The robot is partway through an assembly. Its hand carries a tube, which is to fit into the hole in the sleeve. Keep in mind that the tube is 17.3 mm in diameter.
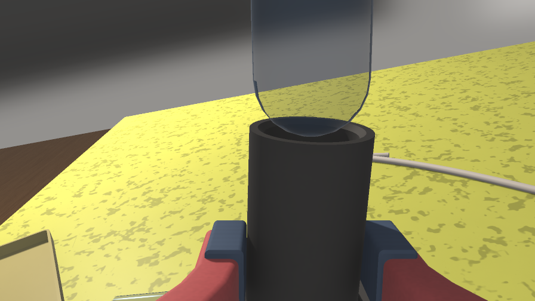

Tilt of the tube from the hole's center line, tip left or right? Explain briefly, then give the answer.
Tip at (311, 134)
10 mm back along its center line: (311, 67)
If it were straight, that would be at (315, 68)
The difference has a component of 4.1 px left
At about 6.84 px/mm, that's 4.1 / 6.84 = 0.6 mm
Its back end leans asin(0.6 / 10) = 3° that way, so its tip points right
Answer: Right
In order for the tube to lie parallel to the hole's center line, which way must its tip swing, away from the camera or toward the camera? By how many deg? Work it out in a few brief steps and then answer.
If it were straight, the tube would be seen about 77° from end-on
It's seen about 79° from end-on
Its back end leans 79 - 77 = 2° away from the camera, so its tip points toward the camera
Answer: Away, 2°
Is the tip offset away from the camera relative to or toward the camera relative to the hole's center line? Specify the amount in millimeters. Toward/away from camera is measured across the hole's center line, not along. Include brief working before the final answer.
Tip at (311, 134), hole at (311, 128)
Gap along the axis ≈ 3.0 mm
Pushed straight in, it lands at (309, 153)
Its miss has a component of 24.5 px toward the camera
Scale that way ≈ 1.4 px/mm
Offset = 24.5 / 1.4 = 17.5 mm
Answer: Toward, 17.5 mm
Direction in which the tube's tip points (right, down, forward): [0.02, 0.97, 0.23]
